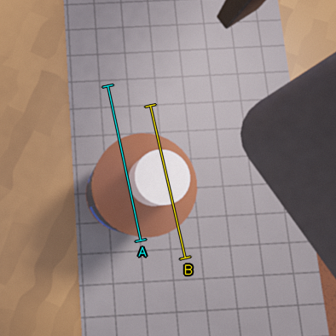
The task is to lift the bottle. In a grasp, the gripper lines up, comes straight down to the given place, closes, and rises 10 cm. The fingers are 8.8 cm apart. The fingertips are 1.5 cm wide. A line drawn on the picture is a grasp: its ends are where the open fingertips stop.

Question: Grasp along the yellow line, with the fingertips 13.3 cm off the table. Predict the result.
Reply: It's held firmly, and lifts cleanly.
